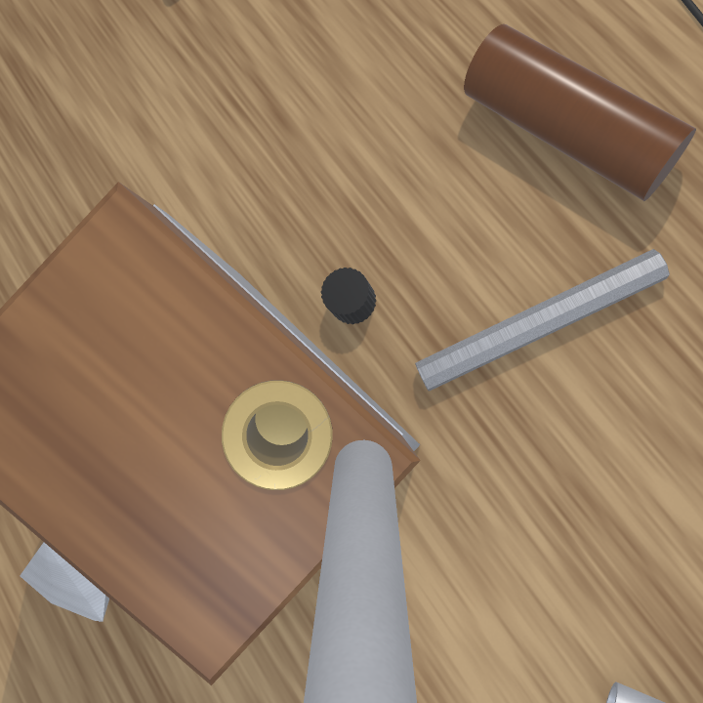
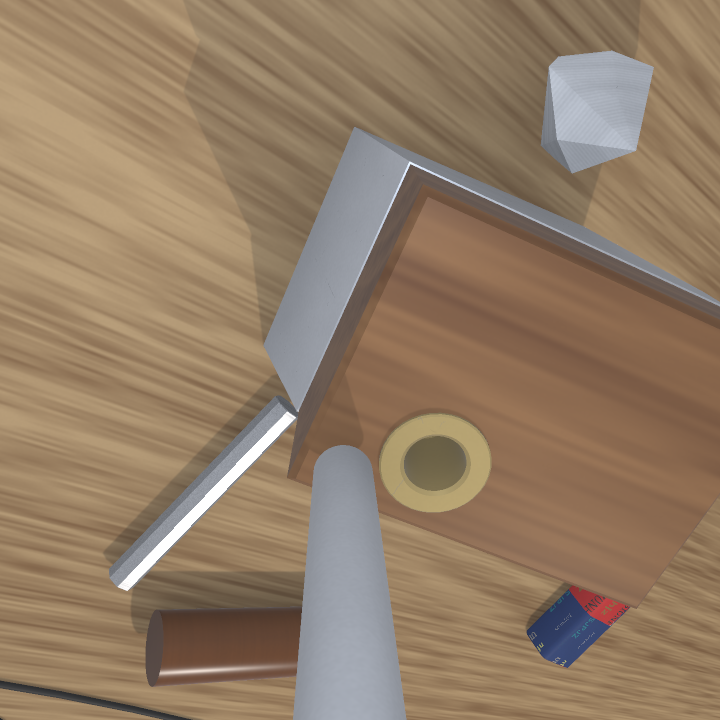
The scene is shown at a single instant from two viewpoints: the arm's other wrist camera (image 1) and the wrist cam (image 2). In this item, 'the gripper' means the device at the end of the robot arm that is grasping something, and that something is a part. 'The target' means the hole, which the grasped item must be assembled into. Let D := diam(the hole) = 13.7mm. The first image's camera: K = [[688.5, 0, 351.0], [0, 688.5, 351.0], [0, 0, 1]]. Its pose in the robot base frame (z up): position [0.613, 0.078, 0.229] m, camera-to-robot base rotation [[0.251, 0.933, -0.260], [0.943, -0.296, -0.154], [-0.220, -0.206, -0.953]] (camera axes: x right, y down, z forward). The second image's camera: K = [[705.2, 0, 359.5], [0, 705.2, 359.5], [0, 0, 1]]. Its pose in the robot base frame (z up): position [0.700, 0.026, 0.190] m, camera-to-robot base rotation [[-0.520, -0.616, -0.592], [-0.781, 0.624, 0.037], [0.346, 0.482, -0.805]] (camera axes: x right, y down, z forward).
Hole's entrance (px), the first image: [277, 435]
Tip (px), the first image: [363, 467]
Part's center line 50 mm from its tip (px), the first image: [361, 586]
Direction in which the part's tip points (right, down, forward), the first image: [0.02, -0.19, 0.98]
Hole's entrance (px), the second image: [435, 465]
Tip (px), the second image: [343, 473]
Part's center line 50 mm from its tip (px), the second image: [346, 604]
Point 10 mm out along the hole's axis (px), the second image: [440, 490]
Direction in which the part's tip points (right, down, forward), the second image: [-0.03, -0.22, 0.97]
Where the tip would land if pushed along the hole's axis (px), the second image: [343, 465]
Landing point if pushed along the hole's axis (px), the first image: [362, 464]

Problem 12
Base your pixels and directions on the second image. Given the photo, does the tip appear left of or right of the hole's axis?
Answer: Left

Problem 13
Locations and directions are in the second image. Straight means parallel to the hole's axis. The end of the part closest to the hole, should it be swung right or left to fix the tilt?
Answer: It should be swung right.

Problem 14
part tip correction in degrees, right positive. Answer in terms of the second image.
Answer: 2

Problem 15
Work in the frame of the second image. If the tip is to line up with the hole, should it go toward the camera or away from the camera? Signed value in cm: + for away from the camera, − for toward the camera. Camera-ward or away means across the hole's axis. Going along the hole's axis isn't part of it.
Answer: +0.2

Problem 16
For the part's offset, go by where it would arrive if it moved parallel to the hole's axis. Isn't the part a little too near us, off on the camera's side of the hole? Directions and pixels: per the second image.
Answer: Yes

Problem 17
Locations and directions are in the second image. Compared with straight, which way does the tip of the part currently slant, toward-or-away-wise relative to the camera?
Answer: Away from the camera

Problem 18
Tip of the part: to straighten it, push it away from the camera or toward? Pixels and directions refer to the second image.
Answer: Toward
